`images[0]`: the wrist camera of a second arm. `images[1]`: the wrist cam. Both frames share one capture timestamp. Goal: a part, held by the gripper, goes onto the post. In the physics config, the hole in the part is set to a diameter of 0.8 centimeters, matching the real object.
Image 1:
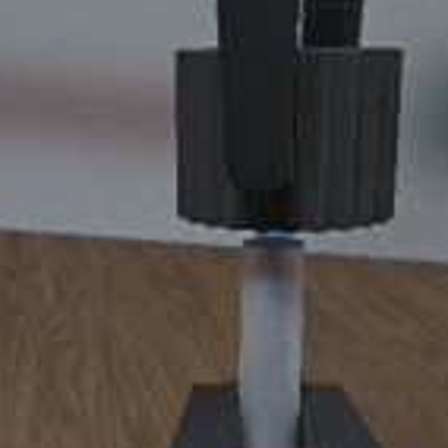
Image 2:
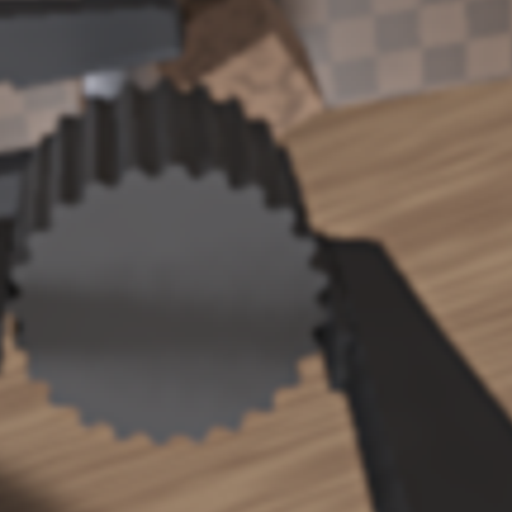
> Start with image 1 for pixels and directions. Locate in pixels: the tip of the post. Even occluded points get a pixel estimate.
[273, 242]
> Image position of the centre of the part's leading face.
[284, 213]
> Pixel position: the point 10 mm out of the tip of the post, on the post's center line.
[275, 159]
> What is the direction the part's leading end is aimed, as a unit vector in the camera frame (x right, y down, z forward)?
[0.01, 0.94, 0.34]
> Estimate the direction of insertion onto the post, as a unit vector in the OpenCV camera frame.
[0.00, 0.94, 0.35]
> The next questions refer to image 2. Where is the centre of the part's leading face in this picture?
[158, 211]
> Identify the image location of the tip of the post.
[128, 189]
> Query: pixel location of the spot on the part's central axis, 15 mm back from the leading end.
[164, 287]
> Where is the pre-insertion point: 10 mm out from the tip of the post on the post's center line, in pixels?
[130, 237]
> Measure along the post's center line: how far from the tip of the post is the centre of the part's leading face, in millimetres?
3.1 mm
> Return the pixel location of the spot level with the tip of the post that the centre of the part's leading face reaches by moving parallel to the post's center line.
[157, 197]
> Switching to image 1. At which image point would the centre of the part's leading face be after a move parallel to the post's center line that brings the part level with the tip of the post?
[283, 238]
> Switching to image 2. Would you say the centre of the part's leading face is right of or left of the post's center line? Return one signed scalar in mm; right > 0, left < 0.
2.7
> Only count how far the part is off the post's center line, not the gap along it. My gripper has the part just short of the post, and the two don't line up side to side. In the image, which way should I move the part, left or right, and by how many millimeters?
Left, 2.7 mm
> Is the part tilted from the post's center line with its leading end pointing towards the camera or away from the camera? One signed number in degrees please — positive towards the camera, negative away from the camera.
0
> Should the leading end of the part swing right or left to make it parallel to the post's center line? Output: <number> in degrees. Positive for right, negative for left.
0
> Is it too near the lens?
No
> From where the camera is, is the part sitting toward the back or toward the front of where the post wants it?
back
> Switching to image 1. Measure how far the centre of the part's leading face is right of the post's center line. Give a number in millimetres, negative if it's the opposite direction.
1.3
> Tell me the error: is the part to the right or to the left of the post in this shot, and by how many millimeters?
To the right, 1.3 millimeters
